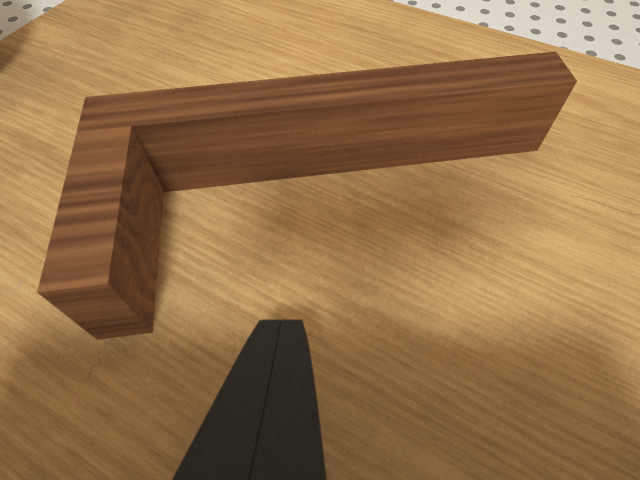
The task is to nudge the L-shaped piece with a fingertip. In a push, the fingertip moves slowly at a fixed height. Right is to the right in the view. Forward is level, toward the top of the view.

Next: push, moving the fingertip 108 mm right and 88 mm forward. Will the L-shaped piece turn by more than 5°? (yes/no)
no

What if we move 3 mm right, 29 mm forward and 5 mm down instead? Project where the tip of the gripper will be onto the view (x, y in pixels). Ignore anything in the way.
[298, 245]

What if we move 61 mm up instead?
[237, 150]
